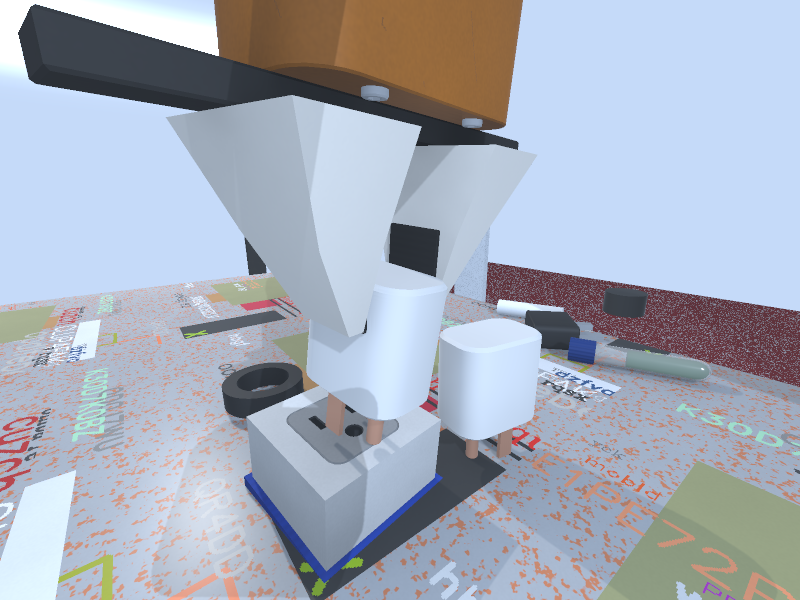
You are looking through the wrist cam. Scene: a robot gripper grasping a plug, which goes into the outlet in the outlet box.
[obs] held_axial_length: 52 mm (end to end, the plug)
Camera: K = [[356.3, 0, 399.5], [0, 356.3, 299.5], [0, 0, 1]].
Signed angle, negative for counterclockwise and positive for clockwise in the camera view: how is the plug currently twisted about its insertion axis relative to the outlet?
-3°
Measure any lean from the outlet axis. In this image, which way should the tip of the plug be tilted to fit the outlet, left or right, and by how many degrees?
Right, 5 degrees
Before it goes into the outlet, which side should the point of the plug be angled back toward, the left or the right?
It should be angled back toward the right.
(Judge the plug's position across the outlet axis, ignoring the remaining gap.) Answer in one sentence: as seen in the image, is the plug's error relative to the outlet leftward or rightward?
Its error is rightward.
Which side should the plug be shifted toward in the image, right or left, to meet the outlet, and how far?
Left, 5.5 mm
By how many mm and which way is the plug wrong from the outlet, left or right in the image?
5.5 mm right
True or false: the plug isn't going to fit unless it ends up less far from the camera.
False
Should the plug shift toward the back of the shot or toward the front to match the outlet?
Toward the back
